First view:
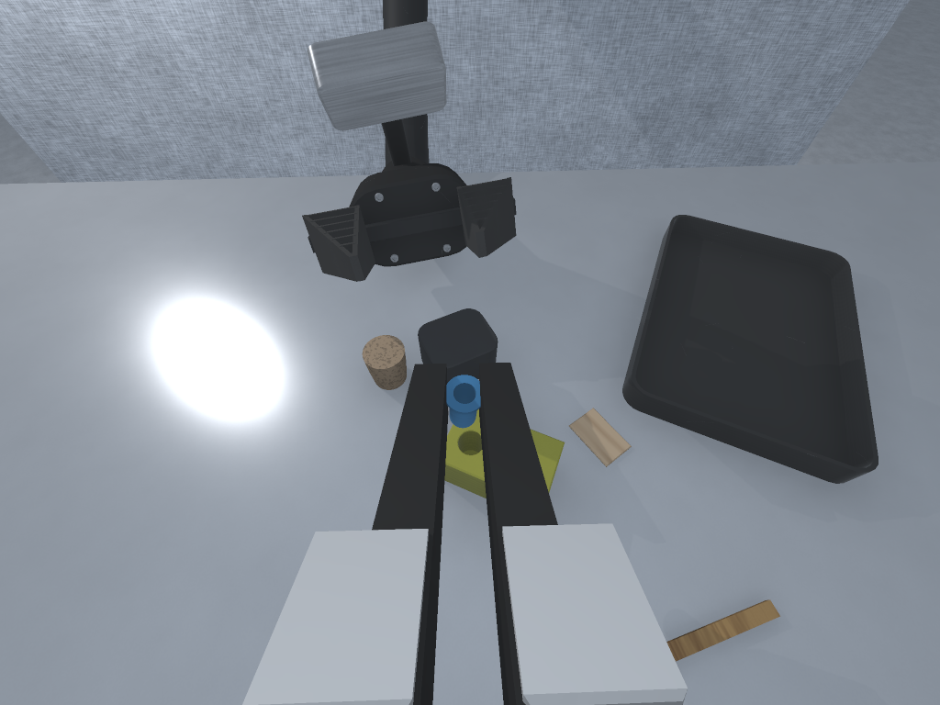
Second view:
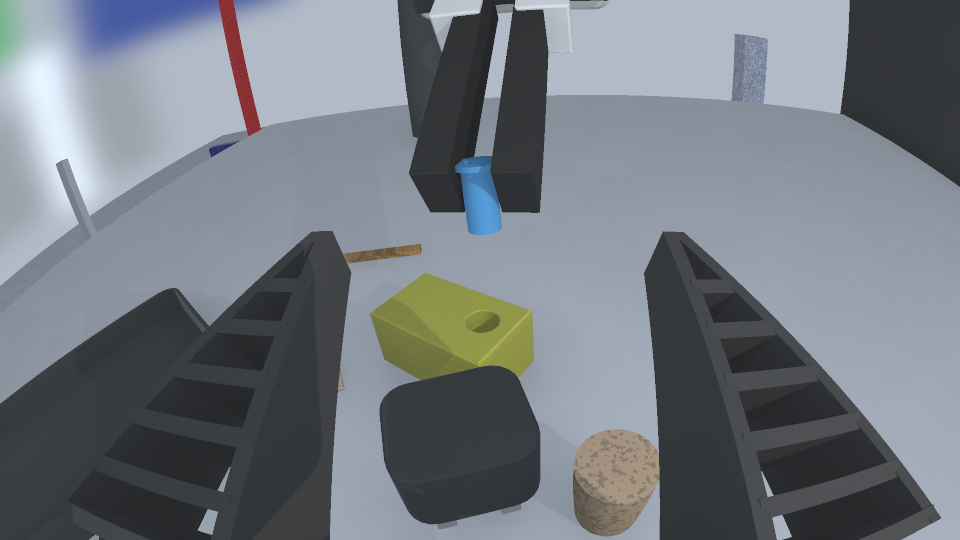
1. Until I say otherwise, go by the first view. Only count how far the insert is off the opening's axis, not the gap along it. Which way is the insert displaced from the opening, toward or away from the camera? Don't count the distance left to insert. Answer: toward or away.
toward
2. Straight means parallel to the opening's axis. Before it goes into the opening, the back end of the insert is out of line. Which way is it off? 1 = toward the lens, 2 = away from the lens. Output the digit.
1
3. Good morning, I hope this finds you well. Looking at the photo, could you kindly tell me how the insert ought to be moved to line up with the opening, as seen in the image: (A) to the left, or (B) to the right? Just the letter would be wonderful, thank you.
B
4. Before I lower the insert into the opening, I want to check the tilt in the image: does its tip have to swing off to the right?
Yes
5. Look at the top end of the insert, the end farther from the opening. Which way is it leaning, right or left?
Right
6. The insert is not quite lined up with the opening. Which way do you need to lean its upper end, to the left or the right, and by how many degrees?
To the left, 2°
